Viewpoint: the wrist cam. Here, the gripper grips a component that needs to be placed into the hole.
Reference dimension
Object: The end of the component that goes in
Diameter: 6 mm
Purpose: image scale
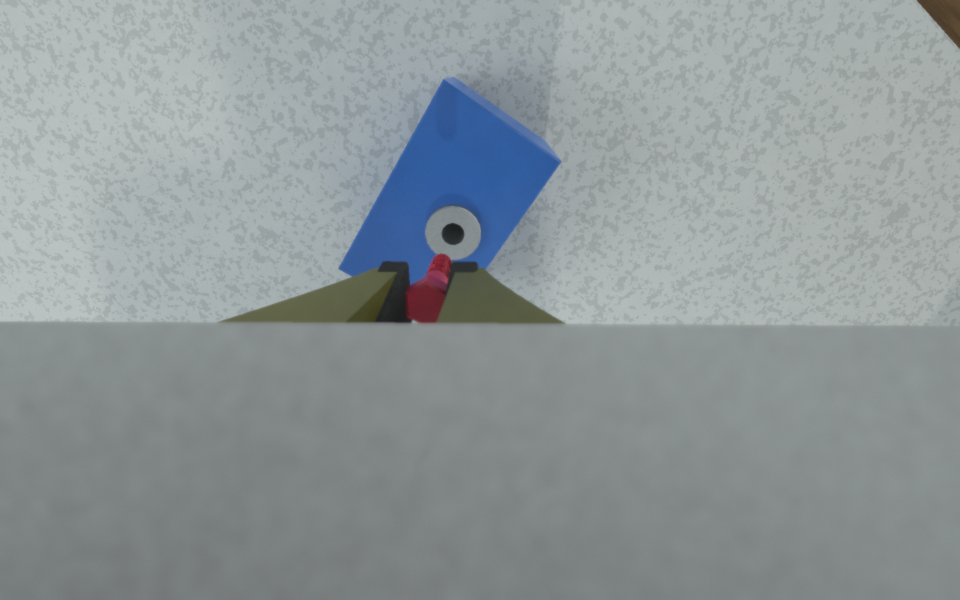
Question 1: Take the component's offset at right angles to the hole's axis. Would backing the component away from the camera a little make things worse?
Yes

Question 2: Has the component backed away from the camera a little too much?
Yes

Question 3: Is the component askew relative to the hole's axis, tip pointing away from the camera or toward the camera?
Away
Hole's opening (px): (453, 234)
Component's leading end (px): (441, 263)
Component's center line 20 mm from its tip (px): (435, 283)
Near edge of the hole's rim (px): (455, 223)
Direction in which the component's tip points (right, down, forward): [0.01, -0.32, 0.95]
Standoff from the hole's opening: 20.7 mm
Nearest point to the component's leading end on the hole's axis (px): (448, 256)
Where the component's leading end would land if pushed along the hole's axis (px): (447, 240)
